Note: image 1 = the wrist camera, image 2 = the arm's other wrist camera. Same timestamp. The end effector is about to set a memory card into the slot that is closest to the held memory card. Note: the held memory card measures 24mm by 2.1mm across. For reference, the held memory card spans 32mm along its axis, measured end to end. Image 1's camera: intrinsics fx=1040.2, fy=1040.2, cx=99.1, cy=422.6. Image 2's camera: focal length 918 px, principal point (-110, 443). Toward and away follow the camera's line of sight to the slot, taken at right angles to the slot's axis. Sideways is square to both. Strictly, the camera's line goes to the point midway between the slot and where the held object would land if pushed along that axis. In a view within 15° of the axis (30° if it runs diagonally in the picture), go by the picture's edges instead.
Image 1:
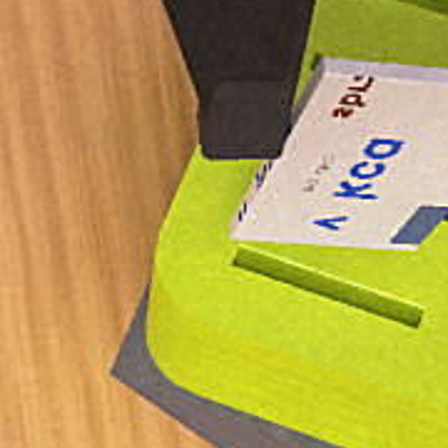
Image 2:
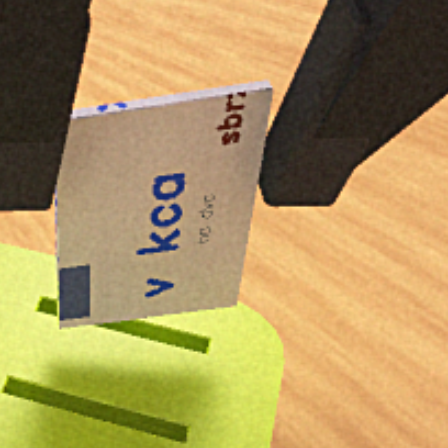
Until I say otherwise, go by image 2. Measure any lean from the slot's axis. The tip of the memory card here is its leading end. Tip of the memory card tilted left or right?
Right
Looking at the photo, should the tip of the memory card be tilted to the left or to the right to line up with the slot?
To the left.
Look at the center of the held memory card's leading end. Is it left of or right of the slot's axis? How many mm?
Right, 3 mm
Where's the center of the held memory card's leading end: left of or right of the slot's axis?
Right
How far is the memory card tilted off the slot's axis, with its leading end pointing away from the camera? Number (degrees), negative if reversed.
0.0
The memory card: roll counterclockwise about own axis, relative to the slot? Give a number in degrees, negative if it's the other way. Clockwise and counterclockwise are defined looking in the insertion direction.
+22.7
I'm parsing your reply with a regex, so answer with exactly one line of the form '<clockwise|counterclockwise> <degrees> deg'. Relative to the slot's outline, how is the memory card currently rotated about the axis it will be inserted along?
counterclockwise 22.7 deg
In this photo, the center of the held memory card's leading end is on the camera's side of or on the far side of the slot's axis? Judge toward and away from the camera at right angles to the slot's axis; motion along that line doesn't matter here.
Camera's side
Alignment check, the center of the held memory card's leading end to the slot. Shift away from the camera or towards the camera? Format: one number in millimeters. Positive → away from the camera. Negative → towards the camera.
+3
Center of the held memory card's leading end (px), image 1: (322, 238)
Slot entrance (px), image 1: (328, 285)
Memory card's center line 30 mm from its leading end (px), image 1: (432, 88)
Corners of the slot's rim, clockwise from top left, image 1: (240, 245), (424, 308), (418, 327), (232, 263)
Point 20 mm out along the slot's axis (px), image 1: (368, 196)
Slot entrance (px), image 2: (121, 324)
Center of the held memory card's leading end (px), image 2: (145, 313)
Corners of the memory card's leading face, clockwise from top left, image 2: (57, 320), (232, 297), (236, 307), (59, 330)
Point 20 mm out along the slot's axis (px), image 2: (151, 212)
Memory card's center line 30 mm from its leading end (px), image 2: (160, 116)
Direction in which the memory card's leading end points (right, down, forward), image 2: [0.15, 0.65, 0.75]
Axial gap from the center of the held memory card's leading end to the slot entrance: 6 mm
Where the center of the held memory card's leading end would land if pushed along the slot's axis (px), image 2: (137, 341)
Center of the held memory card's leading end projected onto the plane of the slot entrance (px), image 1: (312, 261)
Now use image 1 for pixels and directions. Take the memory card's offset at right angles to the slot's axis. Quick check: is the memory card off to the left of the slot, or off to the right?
It's off to the left.
